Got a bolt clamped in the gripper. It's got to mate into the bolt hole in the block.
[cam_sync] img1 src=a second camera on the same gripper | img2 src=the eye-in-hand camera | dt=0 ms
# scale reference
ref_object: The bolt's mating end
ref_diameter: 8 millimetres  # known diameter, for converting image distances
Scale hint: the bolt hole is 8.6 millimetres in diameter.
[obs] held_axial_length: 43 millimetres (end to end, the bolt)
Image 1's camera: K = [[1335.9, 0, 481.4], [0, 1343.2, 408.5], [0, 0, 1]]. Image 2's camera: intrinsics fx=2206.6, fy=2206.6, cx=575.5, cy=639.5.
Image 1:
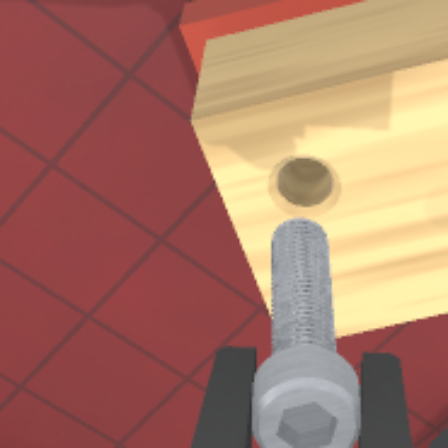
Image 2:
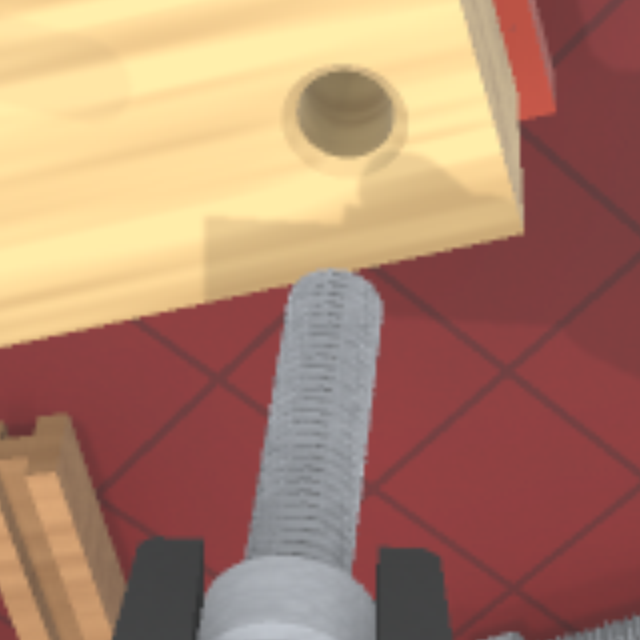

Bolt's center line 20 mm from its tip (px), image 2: [312, 470]
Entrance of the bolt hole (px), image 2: [345, 122]
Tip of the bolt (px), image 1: [299, 242]
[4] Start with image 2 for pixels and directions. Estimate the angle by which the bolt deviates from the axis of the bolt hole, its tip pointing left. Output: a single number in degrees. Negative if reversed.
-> -3
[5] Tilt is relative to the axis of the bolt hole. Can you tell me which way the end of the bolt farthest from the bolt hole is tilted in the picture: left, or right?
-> Left
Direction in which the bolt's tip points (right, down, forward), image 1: [-0.13, -0.58, 0.80]
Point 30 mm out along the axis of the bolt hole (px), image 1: [297, 303]
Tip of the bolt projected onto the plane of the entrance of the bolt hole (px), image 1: [304, 161]
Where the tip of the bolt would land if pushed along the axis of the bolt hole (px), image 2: [344, 167]
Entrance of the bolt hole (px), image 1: [304, 187]
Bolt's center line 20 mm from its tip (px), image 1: [303, 319]
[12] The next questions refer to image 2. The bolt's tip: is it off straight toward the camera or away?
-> Toward, by 5°.
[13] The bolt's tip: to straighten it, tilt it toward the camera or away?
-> Away, by 5°.
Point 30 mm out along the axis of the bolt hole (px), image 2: [333, 315]
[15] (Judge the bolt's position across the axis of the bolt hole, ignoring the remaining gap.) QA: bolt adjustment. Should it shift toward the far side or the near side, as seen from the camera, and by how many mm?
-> Near side, 4 mm
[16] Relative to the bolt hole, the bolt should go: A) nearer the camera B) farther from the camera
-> A
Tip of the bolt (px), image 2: [335, 305]
